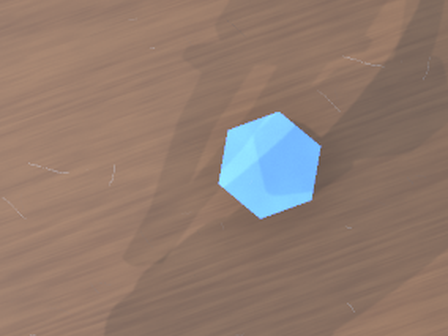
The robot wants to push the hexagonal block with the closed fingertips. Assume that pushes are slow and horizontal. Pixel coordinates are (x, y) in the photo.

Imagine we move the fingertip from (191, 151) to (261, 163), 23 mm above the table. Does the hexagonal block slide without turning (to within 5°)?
Yes.

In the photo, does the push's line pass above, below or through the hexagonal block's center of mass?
Through it

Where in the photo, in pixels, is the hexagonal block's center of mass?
(269, 165)
